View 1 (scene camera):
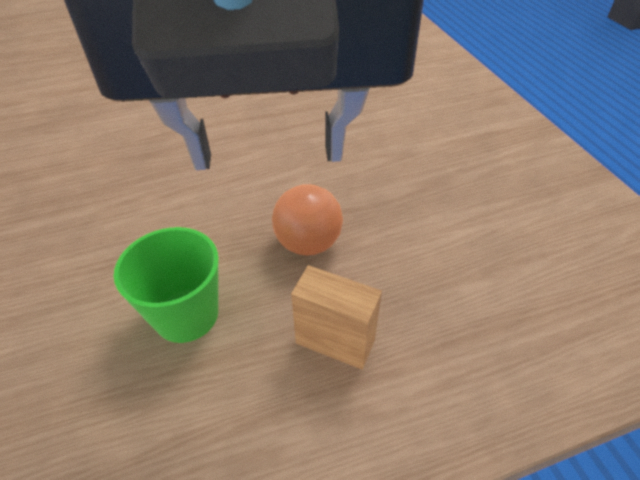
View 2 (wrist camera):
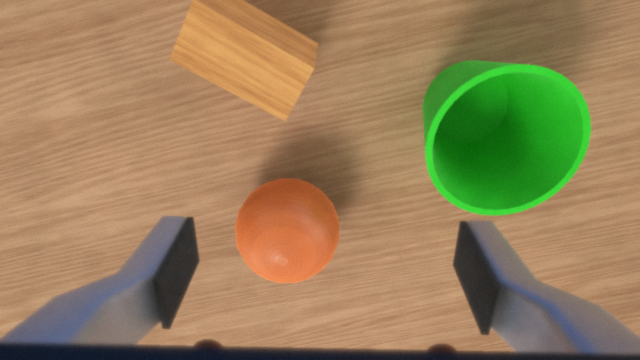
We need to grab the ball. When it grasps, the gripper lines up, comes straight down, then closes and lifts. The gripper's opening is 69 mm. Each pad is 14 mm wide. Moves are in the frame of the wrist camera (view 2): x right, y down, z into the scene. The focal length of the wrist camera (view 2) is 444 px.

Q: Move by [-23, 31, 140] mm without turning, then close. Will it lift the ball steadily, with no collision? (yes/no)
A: no

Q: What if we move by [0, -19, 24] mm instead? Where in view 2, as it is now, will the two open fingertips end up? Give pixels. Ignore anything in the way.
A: [217, 170] and [433, 173]

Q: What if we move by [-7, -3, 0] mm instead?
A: [171, 227] and [430, 231]

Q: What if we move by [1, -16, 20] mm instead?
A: [217, 180] and [438, 183]

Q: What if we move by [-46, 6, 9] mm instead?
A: [44, 256] and [284, 260]

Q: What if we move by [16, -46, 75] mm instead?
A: [282, 110] and [440, 112]

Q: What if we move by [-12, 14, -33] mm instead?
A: [87, 333] and [446, 340]

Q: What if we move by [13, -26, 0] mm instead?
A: [246, 141] and [506, 144]
